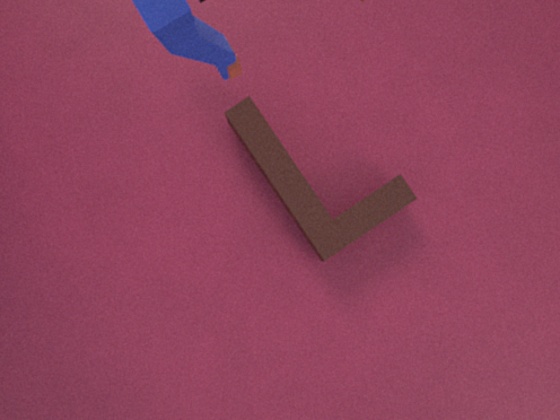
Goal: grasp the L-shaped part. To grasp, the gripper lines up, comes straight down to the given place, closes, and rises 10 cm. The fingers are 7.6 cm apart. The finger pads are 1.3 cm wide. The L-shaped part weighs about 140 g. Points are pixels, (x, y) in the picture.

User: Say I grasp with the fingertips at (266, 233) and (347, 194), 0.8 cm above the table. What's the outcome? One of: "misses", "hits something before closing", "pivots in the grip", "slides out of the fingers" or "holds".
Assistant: holds
